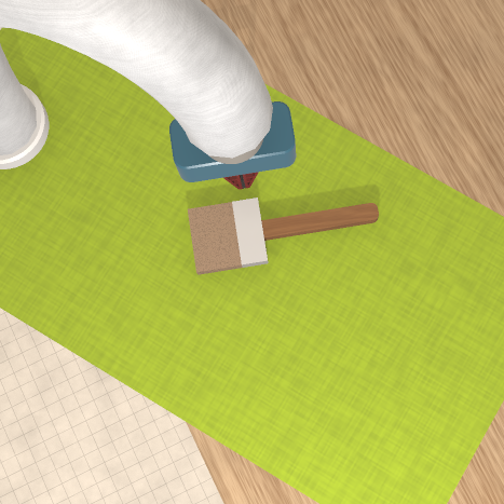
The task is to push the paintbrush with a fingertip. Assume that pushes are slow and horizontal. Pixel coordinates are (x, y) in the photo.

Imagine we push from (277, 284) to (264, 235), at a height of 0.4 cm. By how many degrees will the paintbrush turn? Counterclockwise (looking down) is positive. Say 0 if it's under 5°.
0
